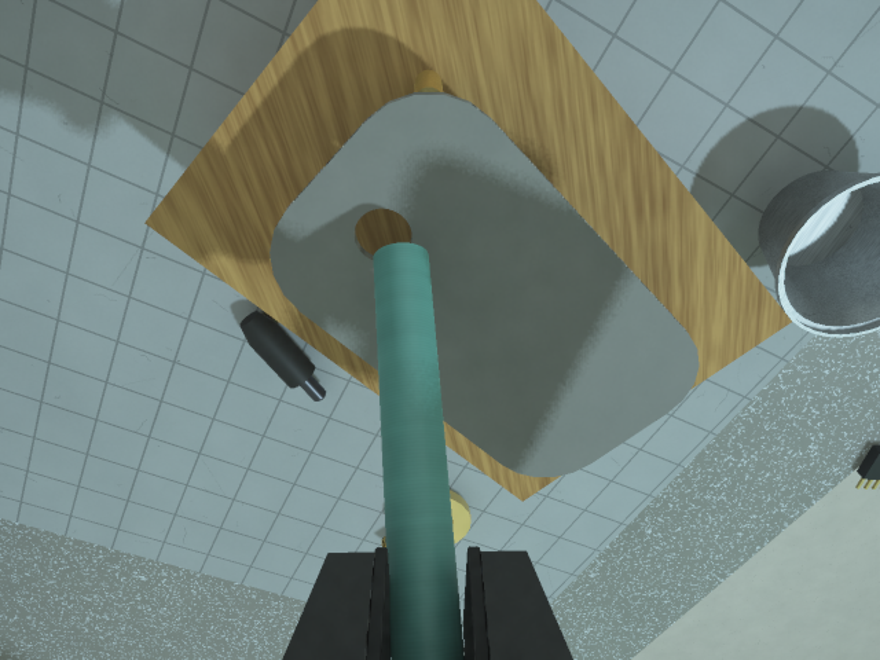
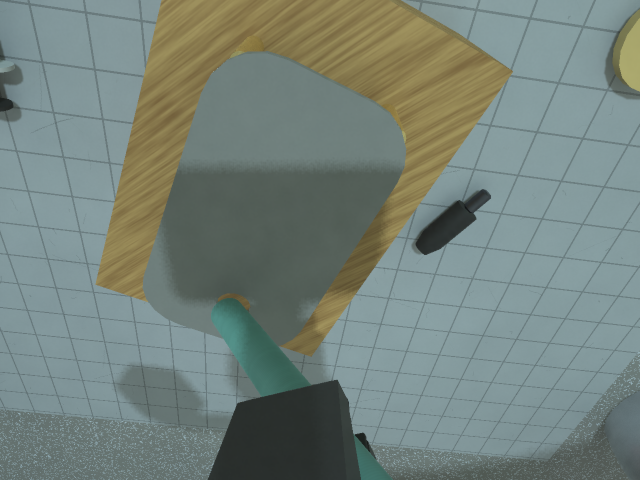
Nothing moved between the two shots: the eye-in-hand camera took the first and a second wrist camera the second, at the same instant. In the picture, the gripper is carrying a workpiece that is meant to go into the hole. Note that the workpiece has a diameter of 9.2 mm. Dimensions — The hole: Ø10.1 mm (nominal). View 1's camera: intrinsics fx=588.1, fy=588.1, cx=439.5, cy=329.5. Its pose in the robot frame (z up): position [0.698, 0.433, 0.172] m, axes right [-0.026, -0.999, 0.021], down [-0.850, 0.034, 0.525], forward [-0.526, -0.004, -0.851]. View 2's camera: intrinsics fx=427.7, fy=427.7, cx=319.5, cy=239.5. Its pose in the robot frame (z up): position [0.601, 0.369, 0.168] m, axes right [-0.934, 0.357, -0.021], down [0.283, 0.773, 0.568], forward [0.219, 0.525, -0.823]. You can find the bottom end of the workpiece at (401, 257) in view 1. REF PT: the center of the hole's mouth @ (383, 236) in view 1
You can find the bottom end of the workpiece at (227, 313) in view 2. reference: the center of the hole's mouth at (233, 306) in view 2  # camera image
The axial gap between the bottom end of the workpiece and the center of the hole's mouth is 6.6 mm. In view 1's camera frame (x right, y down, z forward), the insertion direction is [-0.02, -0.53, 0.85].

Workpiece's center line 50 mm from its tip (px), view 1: (423, 585)
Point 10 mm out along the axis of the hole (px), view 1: (379, 260)
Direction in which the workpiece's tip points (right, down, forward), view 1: [-0.08, -0.91, 0.40]
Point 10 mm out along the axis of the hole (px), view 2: (226, 331)
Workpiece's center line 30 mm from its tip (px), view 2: (269, 369)
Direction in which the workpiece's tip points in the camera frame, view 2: [-0.49, -0.27, 0.83]
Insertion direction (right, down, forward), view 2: [0.02, -0.57, 0.82]
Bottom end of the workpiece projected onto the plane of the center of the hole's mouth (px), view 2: (231, 297)
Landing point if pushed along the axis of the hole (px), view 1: (402, 241)
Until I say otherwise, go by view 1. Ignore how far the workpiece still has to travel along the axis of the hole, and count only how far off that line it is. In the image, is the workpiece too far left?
No
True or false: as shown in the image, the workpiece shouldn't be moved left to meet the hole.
False
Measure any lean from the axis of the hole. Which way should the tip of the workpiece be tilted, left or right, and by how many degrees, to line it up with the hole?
Right, 9 degrees
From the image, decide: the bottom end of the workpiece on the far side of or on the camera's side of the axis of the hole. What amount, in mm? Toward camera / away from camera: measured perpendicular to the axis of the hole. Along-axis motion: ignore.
Far side, 0.6 mm
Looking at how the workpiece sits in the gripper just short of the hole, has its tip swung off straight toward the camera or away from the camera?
Its tip has swung 33° toward the camera.
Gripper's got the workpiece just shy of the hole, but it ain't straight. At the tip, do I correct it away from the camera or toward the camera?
Away
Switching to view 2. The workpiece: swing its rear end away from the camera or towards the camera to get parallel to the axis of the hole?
Away
